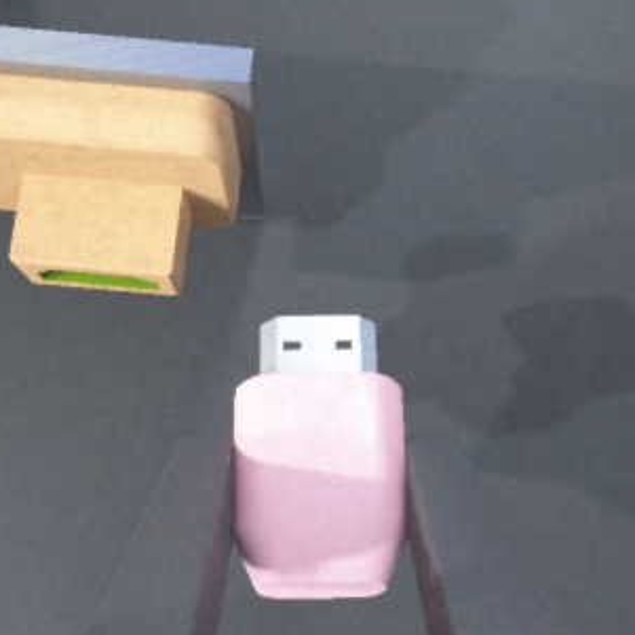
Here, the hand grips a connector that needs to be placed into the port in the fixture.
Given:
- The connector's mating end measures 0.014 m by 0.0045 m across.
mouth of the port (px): x=98, y=279
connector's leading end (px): x=317, y=324
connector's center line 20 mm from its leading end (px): x=319, y=475
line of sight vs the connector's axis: 60°
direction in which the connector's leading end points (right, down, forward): [-0.02, -0.86, 0.51]
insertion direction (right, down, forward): [0.09, -0.97, 0.24]
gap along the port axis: 3 mm
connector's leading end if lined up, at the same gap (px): x=94, y=300
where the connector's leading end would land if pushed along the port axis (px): x=319, y=303

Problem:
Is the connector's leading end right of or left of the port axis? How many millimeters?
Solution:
27 mm right

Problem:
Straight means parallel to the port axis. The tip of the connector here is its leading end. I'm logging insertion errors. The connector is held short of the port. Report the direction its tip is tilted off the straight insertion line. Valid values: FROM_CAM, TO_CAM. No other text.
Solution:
FROM_CAM

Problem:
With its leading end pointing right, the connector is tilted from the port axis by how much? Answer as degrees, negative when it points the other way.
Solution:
-3

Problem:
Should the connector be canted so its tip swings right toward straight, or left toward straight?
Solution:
Right
